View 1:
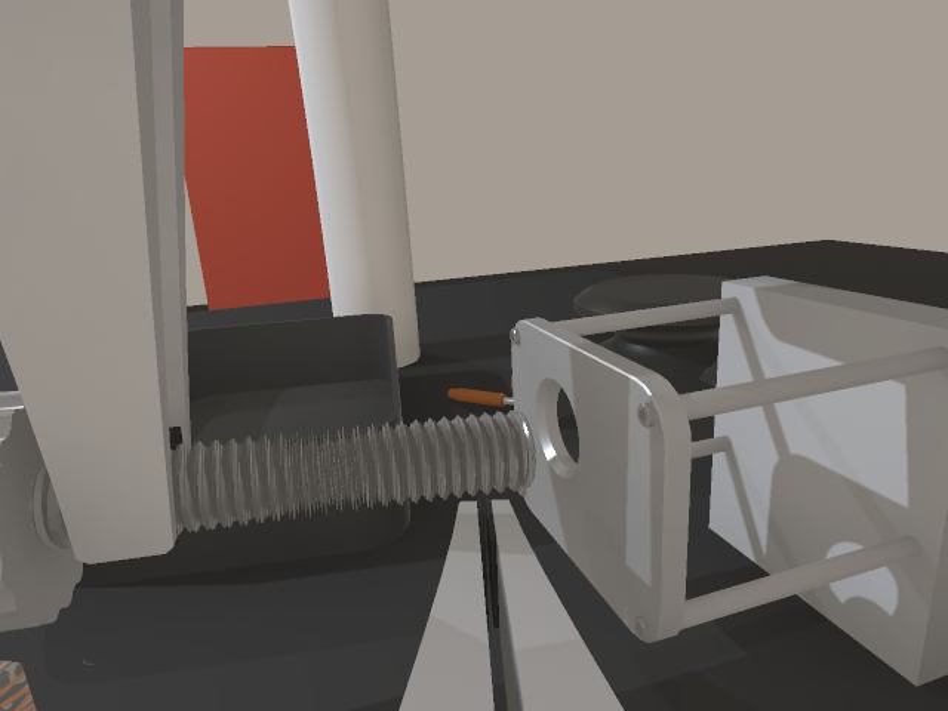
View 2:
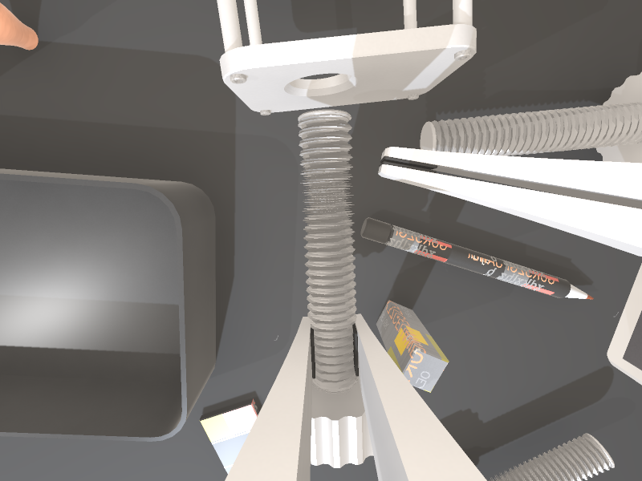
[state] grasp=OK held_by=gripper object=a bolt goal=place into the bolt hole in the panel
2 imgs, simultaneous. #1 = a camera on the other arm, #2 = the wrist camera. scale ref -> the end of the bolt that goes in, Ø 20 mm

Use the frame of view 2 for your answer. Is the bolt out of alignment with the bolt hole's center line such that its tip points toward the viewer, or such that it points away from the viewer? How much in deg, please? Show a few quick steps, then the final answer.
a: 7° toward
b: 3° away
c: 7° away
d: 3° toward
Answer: If it were straight, the bolt would be seen about 80° from end-on
It's seen about 77° from end-on
Its rear end leans 80 - 77 = 3° toward the viewer, so its tip points away from the viewer
Answer: b
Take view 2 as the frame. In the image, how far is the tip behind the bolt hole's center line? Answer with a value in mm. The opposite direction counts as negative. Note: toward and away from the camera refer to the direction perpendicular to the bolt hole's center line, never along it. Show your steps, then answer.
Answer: View 2: tip at (324, 116), bolt hole at (320, 86)
View 1: tip at (523, 448), bolt hole at (555, 427)
Let g be the gap along the axis, d the offset away from view 2's camera, and s the offset to the right in view 2
s ≈ 0.2 mm
In view 2 it looks 9.8 mm out along the axis: 0.97 g + 0.26 d = 9.8
In view 1 it looks 3.6 mm across the axis (down is positive): 0.92 d + 0.39 s = 3.6
Solving: g = 9.1 mm, d = 3.8 mm
Answer: 3.8
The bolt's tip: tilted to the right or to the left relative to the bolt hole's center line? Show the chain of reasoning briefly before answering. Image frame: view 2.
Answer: Tip at (324, 116)
50 mm back along its center line: (329, 251)
If it were straight, that would be at (337, 249)
The difference has a component of 8.0 px to the left
At about 2.54 px/mm, that's 8.0 / 2.54 = 3.1 mm
Its rear end leans asin(3.1 / 50) = 4° that way, so its tip points to the right
Answer: right
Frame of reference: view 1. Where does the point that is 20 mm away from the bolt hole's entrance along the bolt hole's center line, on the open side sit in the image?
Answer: (480, 442)
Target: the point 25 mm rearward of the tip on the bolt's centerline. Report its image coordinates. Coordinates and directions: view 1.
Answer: (424, 460)
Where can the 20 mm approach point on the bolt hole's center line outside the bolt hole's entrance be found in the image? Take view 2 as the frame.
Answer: (327, 146)
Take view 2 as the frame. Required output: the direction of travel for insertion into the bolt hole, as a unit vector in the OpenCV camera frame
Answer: [-0.10, -0.97, -0.22]
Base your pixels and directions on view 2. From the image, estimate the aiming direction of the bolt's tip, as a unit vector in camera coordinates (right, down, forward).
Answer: [-0.04, -0.99, -0.16]
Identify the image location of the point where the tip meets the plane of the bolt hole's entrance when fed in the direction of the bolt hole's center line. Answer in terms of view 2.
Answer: (321, 89)
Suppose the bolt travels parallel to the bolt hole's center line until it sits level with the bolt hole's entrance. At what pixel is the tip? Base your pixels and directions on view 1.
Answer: (556, 442)
